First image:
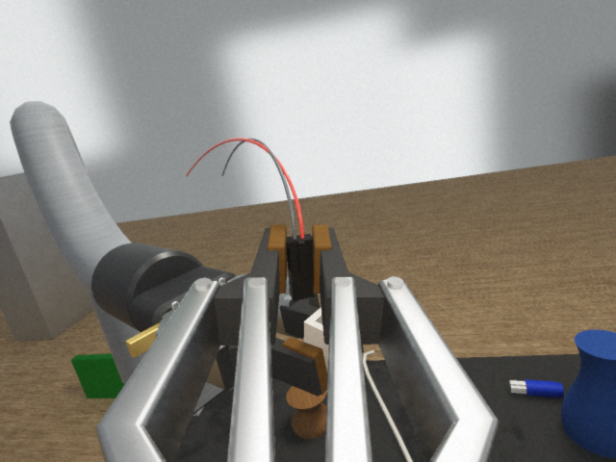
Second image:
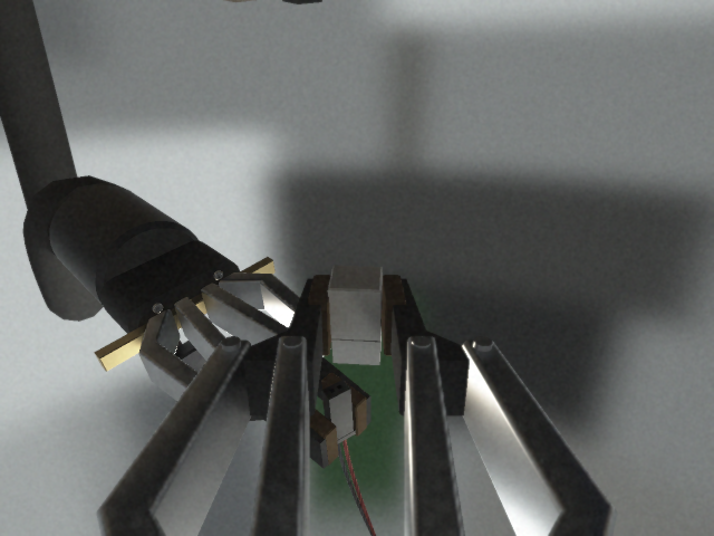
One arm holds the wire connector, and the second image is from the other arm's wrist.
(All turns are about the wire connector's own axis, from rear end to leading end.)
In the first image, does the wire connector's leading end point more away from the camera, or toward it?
away
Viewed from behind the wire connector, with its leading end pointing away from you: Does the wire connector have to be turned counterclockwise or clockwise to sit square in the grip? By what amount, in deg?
15° clockwise
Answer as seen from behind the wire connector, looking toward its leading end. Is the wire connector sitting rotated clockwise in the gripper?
no
